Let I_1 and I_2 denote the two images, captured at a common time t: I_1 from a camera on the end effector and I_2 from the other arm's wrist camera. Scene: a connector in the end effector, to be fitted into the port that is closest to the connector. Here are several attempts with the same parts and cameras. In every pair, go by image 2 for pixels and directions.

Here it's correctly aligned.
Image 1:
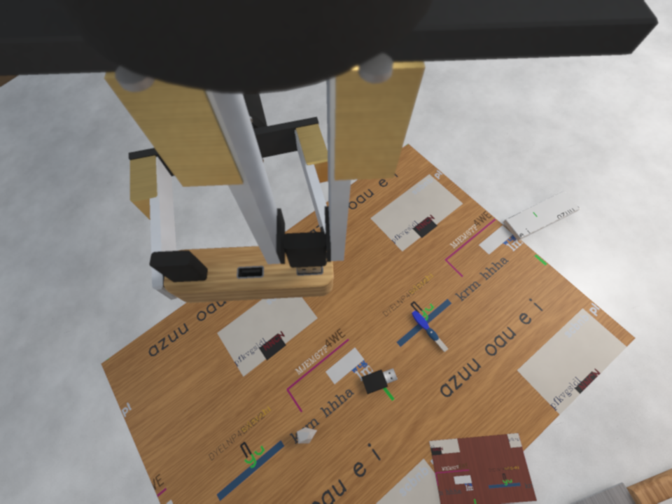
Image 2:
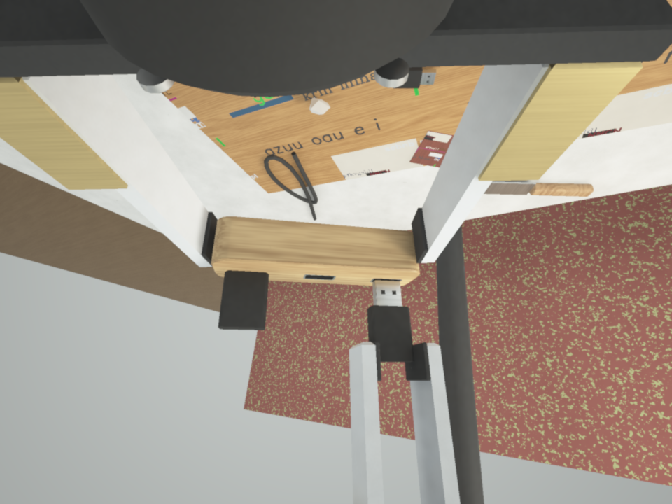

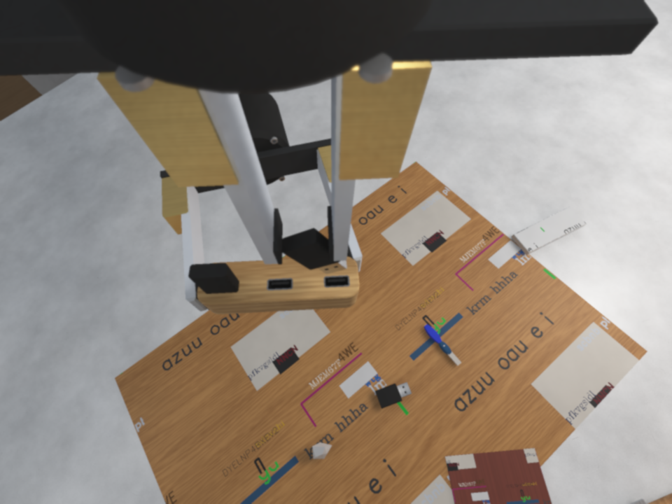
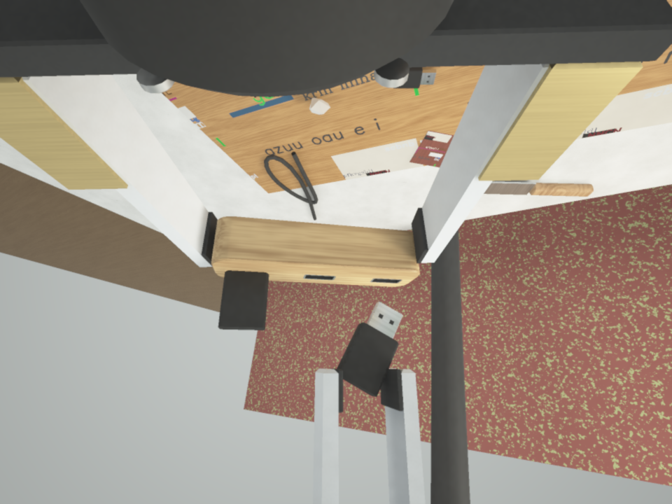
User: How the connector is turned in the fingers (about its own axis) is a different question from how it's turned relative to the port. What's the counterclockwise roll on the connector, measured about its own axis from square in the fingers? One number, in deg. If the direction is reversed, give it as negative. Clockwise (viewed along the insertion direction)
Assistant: 0

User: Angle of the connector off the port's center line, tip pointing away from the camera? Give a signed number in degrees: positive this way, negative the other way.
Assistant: 11

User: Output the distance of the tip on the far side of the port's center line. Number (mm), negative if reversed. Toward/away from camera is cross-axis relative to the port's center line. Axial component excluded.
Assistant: -2.1

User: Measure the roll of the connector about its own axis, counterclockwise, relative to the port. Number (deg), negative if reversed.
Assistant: 0

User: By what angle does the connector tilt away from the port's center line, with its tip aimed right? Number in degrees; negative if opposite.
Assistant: 26

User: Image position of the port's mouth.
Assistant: (386, 280)

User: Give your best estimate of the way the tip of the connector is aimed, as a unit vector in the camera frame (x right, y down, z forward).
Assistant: [0.46, -0.78, 0.42]

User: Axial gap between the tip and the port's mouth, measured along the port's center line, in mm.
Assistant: 13.6 mm
